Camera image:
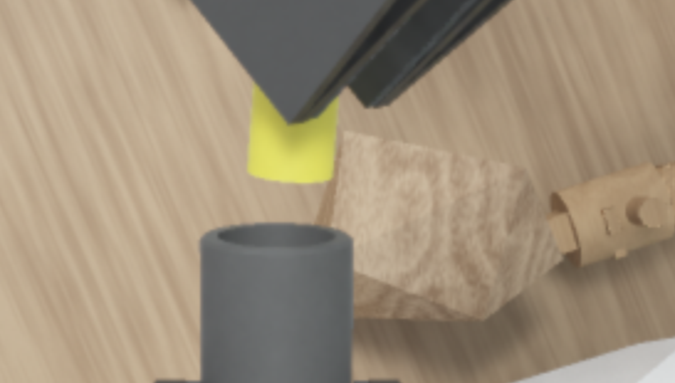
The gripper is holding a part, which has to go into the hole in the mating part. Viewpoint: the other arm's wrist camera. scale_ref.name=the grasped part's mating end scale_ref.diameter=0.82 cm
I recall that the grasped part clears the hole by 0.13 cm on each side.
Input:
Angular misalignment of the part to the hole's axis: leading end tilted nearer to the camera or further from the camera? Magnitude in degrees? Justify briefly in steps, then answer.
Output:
If it were straight, the part would be seen about 81° from end-on
It's seen about 79° from end-on
Its rear end leans 81 - 79 = 2° nearer to the camera, so its leading end points further from the camera
So: Further, 2 degrees

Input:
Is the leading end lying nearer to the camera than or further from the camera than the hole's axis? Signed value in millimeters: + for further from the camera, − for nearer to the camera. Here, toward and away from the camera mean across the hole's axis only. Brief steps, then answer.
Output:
Leading end at (289, 173), hole at (276, 235)
Gap along the axis ≈ 4.4 mm
Pushed straight in, it lands at (289, 219)
Its miss has a component of 16.7 px further from the camera
Scale that way ≈ 1.97 px/mm
Offset = 16.7 / 1.97 = 8.5 mm
So: 8.5

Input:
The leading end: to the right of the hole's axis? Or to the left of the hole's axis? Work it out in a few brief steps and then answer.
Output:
Leading end at (289, 173), hole at (276, 235)
Gap along the axis ≈ 4.4 mm
Pushed straight in, it lands at (289, 219)
Its miss has a component of 13.4 px to the right
Scale that way ≈ 10.66 px/mm
Offset = 13.4 / 10.66 = 1.3 mm
So: Right
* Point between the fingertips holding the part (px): (290, 52)
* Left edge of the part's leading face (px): (247, 170)
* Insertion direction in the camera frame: [0.01, 0.99, 0.16]
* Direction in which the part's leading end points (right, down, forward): [-0.06, 0.98, 0.20]
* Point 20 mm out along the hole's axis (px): (276, 16)
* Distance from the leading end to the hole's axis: 8.6 mm
